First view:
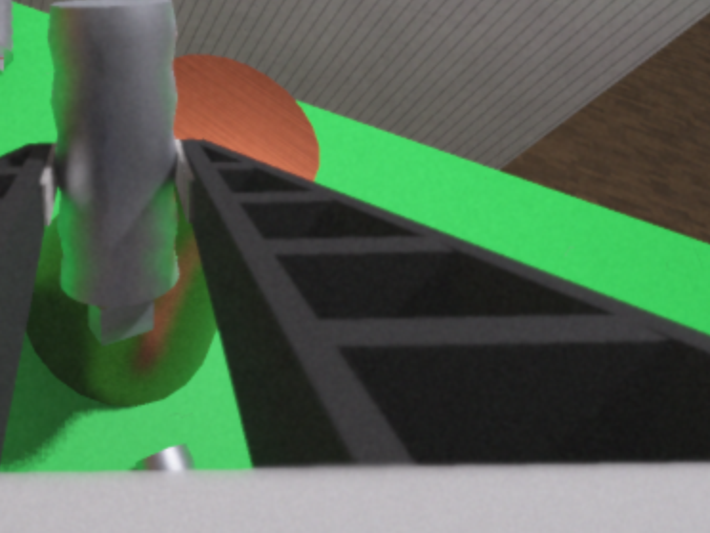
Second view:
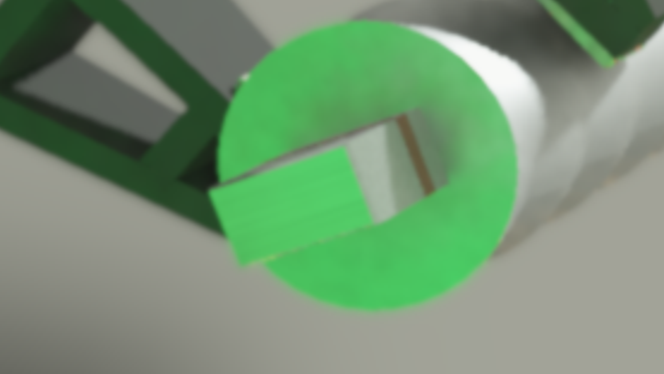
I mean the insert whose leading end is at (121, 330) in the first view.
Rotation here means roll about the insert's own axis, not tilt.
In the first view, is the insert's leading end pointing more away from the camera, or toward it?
away
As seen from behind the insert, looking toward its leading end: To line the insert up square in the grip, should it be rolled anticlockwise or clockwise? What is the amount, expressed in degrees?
26° clockwise
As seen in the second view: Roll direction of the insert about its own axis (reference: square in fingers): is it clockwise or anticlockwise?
clockwise
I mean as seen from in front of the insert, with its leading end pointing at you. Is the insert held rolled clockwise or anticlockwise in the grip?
clockwise
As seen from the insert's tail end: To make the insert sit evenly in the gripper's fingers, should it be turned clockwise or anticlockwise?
clockwise
